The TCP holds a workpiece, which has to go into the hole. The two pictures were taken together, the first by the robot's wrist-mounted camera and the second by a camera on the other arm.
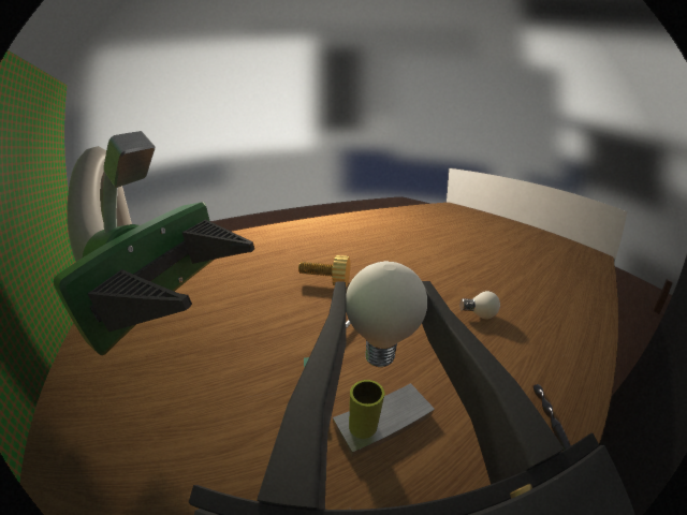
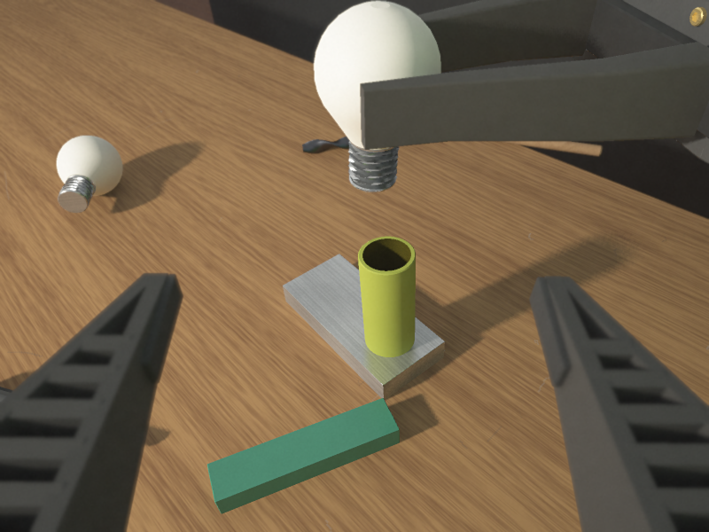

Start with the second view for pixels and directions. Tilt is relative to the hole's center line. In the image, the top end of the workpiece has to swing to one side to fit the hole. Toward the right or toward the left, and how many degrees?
Toward the left, 5°
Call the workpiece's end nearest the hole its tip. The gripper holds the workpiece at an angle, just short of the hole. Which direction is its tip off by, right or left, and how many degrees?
Left, 5 degrees
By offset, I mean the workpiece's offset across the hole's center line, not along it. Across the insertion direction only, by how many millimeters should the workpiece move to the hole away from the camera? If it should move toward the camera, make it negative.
-4.6 mm
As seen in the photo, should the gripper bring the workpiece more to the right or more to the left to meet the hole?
It should bring it more to the right.
